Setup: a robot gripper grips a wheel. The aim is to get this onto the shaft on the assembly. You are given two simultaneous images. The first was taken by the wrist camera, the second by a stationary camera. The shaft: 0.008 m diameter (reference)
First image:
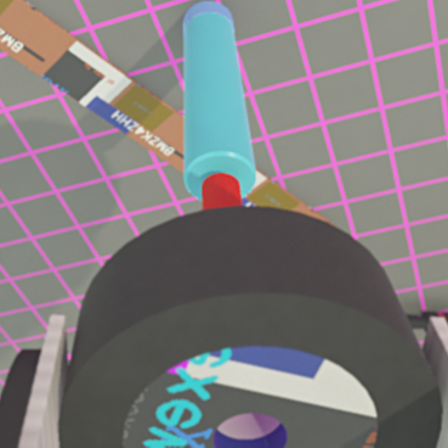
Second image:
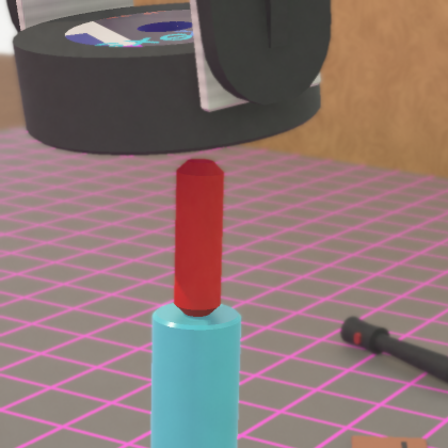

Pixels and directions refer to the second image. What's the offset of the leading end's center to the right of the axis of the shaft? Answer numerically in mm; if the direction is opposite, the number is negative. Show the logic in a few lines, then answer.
Leading end at [176, 117], shaft at [200, 160]
Gap along the axis ≈ 7.5 mm
Pushed straight on, it lands at [176, 162]
Its miss has a component of 24.4 px to the left
Scale that way ≈ 6.13 px/mm
Offset = 24.4 / 6.13 = 4.0 mm
=> -4.0
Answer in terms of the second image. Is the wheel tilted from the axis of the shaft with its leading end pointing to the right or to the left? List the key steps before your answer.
Leading end at [176, 117]
10 mm back along its center line: [169, 55]
If it were straight, that would be at [177, 55]
The difference has a component of 8.1 px to the left
At about 6.36 px/mm, that's 8.1 / 6.36 = 1.3 mm
Its back end leans asin(1.3 / 10) = 7° that way, so its leading end points to the right
=> Right
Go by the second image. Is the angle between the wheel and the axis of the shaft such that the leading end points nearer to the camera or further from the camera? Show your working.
If it were straight, the wheel would be seen about 81° from end-on
It's seen about 77° from end-on
Its back end leans 81 - 77 = 4° nearer to the camera, so its leading end points further from the camera
=> Further
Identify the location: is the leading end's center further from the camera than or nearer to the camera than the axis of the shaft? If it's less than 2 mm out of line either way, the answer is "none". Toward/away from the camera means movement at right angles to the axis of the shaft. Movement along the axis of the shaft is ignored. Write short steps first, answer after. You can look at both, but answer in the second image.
The second image: leading end at [176, 117], shaft at [200, 160]
The first image: leading end at [237, 331], shaft at [229, 302]
Let g be the gap along the axis, d the offset away from the second image's camera, and s the offset to the right in the second image
s ≈ -4.0 mm
In the second image it looks 6.9 mm out along the axis: 0.98 g + 0.19 d = 6.9
In the first image it looks 0.8 mm across the axis (right is positive): 0.74 d - 0.68 s = 0.8
Solving: g = 7.5 mm, d = -2.6 mm
=> Nearer
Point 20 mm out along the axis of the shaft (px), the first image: [240, 447]
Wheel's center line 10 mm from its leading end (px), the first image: [245, 400]
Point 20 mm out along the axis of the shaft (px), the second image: [203, 39]
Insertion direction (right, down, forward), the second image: [-0.07, 0.95, 0.30]
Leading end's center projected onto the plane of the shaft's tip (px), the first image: [233, 284]
